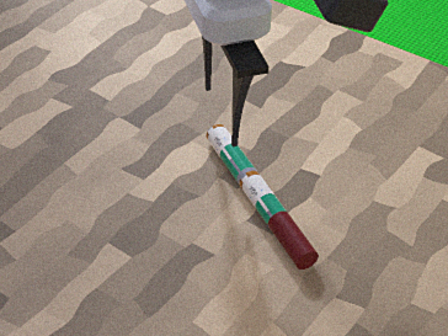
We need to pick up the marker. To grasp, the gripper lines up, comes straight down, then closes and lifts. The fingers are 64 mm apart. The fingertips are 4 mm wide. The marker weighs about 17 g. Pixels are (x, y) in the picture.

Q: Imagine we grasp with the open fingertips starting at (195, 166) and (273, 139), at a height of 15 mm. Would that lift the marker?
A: No.
